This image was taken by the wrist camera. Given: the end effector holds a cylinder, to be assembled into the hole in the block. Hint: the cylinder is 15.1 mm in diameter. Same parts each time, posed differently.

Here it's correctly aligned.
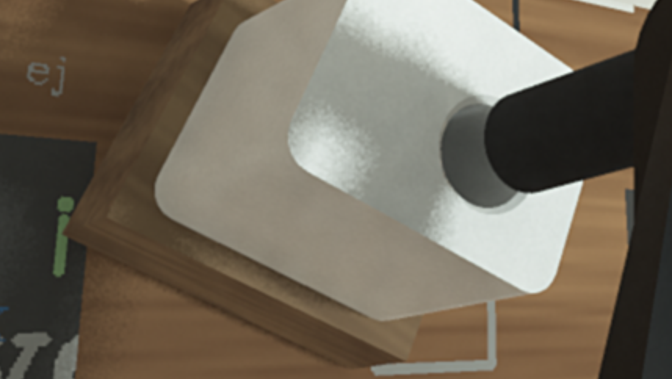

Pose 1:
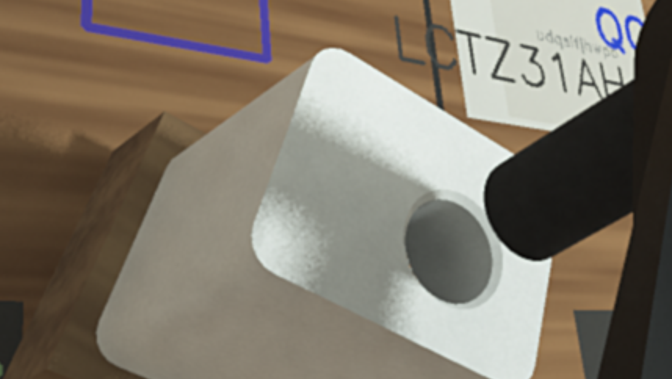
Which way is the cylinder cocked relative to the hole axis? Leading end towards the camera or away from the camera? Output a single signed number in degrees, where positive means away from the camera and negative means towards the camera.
0.1
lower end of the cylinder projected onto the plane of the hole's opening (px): (454,248)

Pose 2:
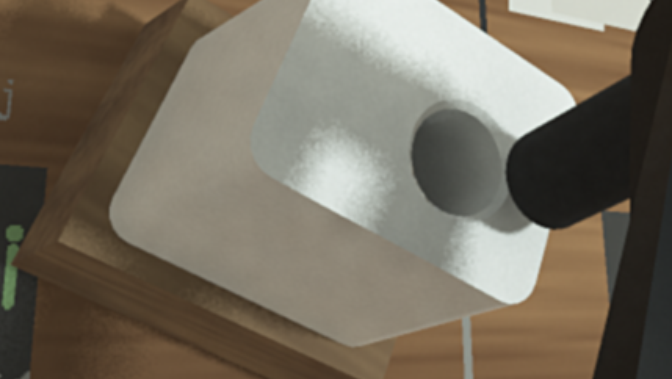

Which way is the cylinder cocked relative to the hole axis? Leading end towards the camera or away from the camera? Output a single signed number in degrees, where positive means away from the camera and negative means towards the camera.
3.7
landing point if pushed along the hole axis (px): (518,190)
